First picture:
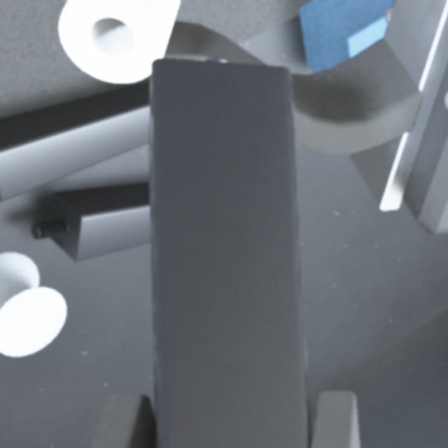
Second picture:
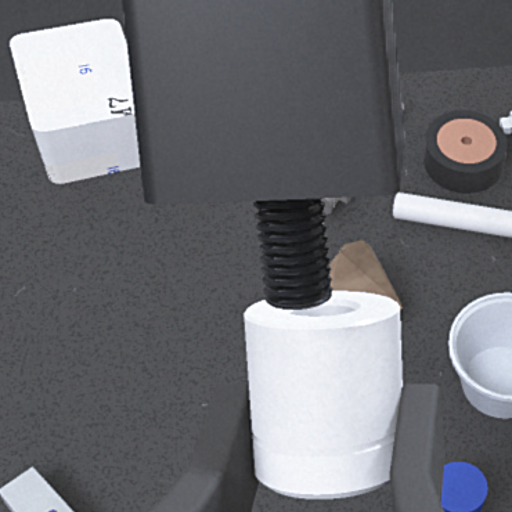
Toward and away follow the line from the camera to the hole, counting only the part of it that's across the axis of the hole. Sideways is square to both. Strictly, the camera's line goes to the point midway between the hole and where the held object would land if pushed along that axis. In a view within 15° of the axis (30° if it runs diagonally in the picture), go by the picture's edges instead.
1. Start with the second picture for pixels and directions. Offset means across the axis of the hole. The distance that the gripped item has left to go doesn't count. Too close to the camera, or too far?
Too close.
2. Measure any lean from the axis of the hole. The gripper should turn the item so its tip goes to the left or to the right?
So the tip goes to the left.
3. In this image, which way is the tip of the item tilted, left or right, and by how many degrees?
Right, 2 degrees
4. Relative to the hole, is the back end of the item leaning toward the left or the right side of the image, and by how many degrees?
Toward the left side, 2 degrees
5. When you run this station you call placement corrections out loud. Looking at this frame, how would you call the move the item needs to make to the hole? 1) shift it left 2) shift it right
2
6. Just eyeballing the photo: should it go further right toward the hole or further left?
It should go further right.
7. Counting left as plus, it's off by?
2.8 mm
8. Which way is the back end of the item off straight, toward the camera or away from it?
Toward the camera, by 8°.
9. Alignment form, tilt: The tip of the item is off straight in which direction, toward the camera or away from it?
The tip is off straight by 8° away from the camera.
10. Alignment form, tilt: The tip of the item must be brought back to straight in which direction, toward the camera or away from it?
The tip must be brought back 8° toward the camera.
